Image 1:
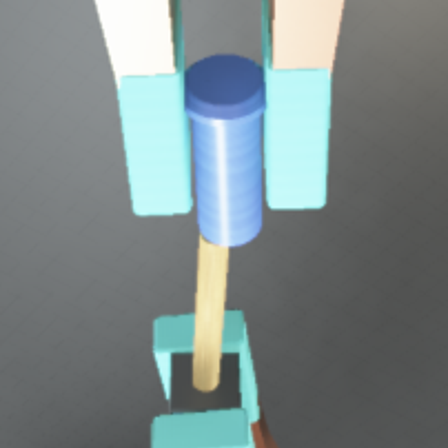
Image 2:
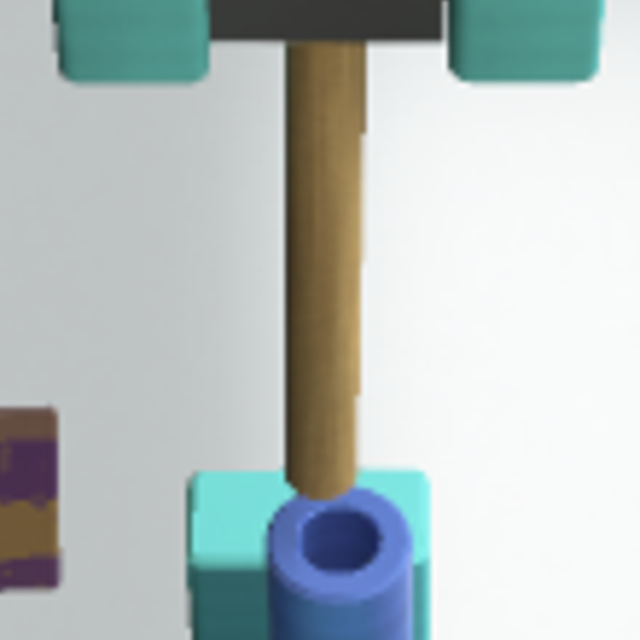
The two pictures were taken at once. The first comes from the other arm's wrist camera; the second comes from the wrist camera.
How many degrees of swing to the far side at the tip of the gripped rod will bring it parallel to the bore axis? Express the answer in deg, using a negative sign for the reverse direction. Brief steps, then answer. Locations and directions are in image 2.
If it were straight, the gripped rod would be seen about 38° from end-on
It's seen about 43° from end-on
Its back end leans 43 - 38 = 5° to the far side, so its tip points to the near side
So: 5
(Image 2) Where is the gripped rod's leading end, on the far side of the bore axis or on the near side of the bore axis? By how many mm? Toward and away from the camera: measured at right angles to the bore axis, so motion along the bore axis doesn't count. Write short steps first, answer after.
Image 2: tip at [321, 473], bore at [338, 538]
Image 1: tip at [214, 233], bore at [230, 223]
Let g be the gap along the axis, d the offset away from image 2's camera, and s the offset to the right in image 2
s ≈ -1.0 mm
In image 2 it looks 4.1 mm out along the axis: 0.6 g + 0.8 d = 4.1
In image 1 it looks -2.4 mm across the axis (right is positive): -1.0 d - 0.02 s = -2.4
Solving: g = 3.6 mm, d = 2.4 mm
So: Far side, 2.4 mm
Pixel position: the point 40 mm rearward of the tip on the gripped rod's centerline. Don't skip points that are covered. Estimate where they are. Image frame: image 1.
[205, 382]
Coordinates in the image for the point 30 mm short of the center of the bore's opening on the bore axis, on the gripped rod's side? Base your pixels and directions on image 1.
[235, 338]
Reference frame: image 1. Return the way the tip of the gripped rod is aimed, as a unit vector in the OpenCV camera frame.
[0.07, -0.69, -0.72]
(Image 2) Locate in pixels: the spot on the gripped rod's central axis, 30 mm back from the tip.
[325, 106]
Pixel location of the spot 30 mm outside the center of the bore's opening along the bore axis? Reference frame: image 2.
[332, 210]
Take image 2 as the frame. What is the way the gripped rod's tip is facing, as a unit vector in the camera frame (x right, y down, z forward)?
[-0.04, 0.76, 0.65]
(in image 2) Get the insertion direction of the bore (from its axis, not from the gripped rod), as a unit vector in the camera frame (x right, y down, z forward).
[-0.02, 0.71, 0.71]
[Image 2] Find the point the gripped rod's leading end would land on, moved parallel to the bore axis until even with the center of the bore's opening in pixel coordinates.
[322, 508]
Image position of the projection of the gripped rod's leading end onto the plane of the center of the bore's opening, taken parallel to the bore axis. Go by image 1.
[213, 218]
